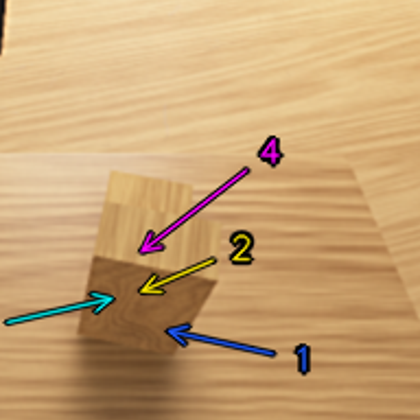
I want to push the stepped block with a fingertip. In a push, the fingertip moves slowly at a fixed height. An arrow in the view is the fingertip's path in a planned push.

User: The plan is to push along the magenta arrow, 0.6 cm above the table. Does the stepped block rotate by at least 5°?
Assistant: Yes

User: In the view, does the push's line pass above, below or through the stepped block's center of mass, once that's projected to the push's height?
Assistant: Above it

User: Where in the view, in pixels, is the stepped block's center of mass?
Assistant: (141, 269)

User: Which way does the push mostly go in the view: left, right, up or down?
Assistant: left

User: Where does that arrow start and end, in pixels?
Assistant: From (246, 170) to (142, 250)
